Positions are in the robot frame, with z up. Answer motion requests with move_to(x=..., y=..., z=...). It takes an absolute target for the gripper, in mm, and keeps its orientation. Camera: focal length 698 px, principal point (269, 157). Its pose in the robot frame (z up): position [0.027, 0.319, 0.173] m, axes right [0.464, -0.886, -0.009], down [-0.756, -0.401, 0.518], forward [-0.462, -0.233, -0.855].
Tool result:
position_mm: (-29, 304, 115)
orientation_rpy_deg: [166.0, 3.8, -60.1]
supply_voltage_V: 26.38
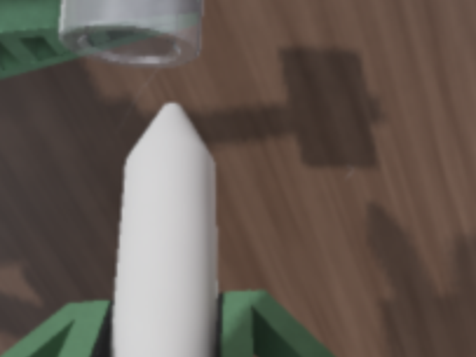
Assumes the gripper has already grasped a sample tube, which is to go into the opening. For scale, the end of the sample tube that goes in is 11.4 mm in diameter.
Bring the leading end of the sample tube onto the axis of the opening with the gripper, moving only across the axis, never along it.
move_to(x=-32, y=310, z=115)
